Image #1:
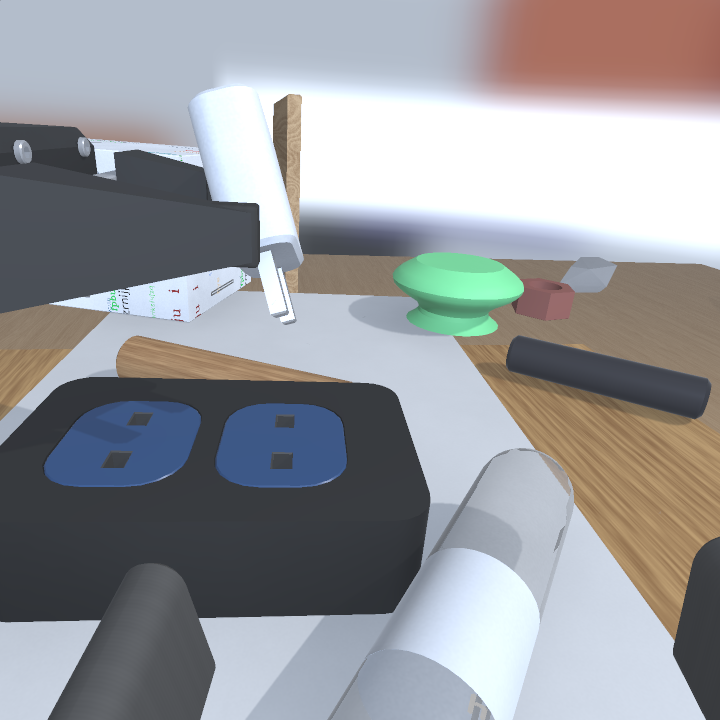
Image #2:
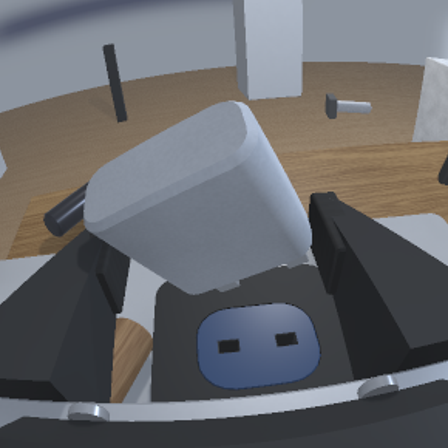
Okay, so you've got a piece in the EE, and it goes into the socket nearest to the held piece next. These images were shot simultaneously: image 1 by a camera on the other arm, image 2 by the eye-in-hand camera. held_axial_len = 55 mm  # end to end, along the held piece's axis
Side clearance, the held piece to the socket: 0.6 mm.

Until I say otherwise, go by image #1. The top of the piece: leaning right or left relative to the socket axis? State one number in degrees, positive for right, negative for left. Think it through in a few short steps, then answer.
Bottom at (285, 319)
50 mm back along its center line: (237, 138)
If it were straight, that would be at (287, 113)
The difference has a component of 54.3 px left
At about 4.1 px/mm, that's 54.3 / 4.1 = 13.2 mm
Its top leans asin(13.2 / 50) = 15° that way, so its bottom points right
Answer: -15
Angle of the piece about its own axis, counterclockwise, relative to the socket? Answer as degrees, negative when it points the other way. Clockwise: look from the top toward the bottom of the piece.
-1
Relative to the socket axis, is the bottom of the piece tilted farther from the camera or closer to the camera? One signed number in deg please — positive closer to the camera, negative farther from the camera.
26
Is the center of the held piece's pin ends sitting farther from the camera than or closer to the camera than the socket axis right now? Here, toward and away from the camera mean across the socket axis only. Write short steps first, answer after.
Image #1: bottom at (285, 319), socket at (283, 439)
Image #2: bottom at (263, 272), socket at (257, 342)
Let g be the gap along the axis, d the offset away from image #1's camera, and s the offset to the right in image #1
s ≈ 0.1 mm
In image #1 it looks 31.7 mm out along the axis: 0.85 g + 0.53 d = 31.7
In image #2 it looks 1.2 mm across the axis (right is positive): -0.98 d - 0.2 s = 1.2
Solving: g = 38.1 mm, d = -1.2 mm
Answer: Closer
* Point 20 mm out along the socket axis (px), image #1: (284, 378)
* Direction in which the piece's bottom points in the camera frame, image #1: [0.26, 0.97, 0.00]
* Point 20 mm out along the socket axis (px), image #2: (258, 310)
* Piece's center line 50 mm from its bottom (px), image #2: (169, 175)
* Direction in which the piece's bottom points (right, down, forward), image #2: [0.46, 0.42, 0.78]
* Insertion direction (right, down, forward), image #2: [0.07, 0.75, 0.66]
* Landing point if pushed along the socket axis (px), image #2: (260, 342)
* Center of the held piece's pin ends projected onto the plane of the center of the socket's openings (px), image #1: (283, 441)
